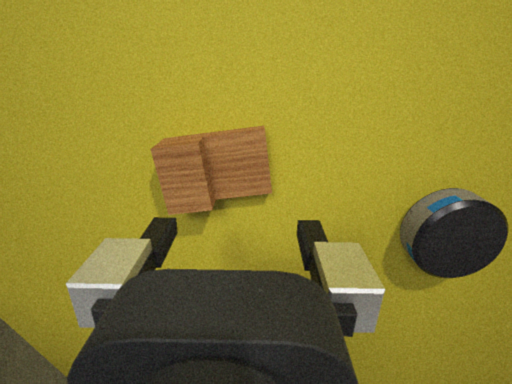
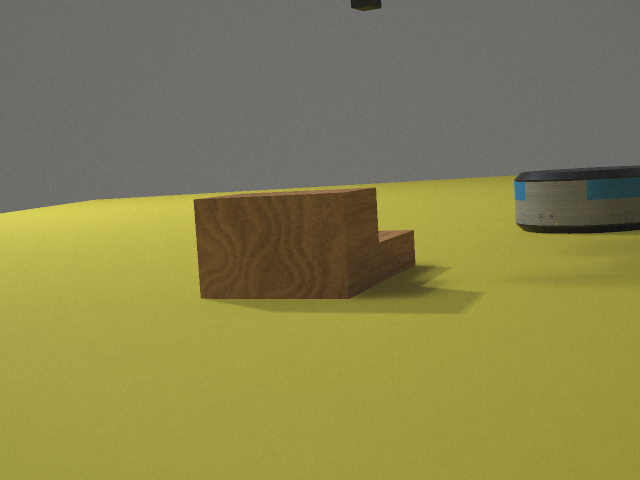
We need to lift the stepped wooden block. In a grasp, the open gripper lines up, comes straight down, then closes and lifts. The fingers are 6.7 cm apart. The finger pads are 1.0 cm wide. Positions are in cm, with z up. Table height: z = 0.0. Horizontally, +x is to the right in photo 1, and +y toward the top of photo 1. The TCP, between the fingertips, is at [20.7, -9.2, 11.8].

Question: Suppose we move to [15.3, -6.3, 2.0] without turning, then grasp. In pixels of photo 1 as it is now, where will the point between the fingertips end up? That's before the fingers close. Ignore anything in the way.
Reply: [179, 135]

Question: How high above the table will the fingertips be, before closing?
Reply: 2.0 cm

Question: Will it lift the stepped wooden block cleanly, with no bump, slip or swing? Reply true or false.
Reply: false

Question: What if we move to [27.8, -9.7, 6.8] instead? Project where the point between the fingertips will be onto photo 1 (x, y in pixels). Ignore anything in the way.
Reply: [339, 197]

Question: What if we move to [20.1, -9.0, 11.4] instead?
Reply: [226, 219]

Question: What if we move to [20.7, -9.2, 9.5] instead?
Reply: [239, 207]

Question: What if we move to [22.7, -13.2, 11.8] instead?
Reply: [271, 282]
